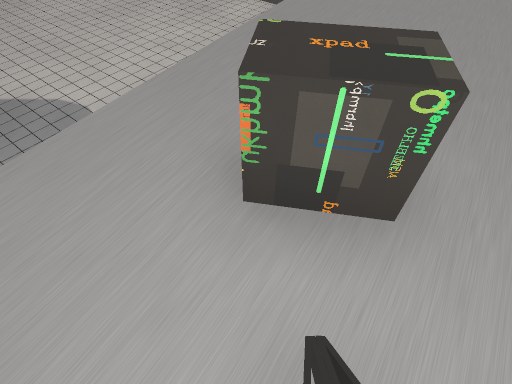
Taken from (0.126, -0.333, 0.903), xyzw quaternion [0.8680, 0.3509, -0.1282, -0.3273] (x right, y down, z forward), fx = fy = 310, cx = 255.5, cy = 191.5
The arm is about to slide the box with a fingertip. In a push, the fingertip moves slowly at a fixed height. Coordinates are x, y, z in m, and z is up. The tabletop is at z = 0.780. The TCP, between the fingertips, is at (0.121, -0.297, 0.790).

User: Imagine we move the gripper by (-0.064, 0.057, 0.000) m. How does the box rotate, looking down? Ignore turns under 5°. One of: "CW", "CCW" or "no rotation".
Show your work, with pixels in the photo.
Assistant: The push goes from (314, 345) to (280, 167).
In the photo, it goes mostly up.
The center of mass is at (330, 125). Projected to the push's height, it's at (321, 164).
The push's line passes left of the center of mass.
Pushing up, left of the center of mass, turns it clockwise.
Answer: CW

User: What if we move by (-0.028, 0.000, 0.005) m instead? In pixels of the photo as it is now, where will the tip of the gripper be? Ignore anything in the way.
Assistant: (254, 284)

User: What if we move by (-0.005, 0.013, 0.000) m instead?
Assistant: (325, 308)
